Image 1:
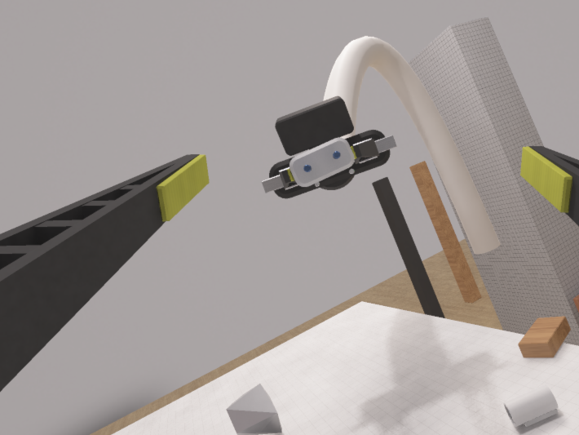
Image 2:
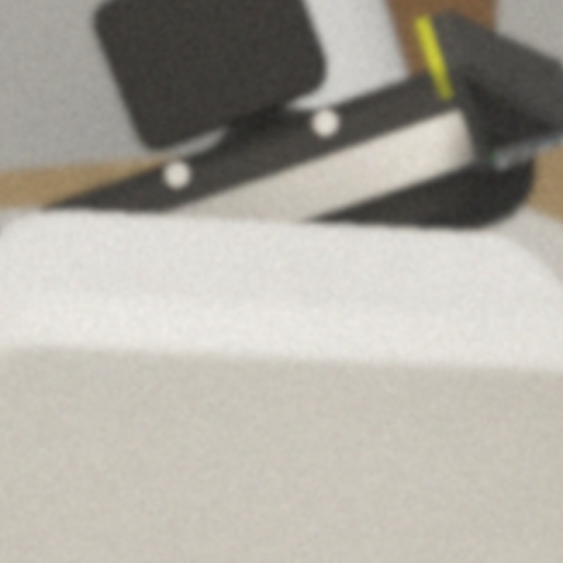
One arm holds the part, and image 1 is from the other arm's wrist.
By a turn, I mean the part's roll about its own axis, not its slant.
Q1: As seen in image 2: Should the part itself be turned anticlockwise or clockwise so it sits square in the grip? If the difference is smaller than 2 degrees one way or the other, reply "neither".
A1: anticlockwise
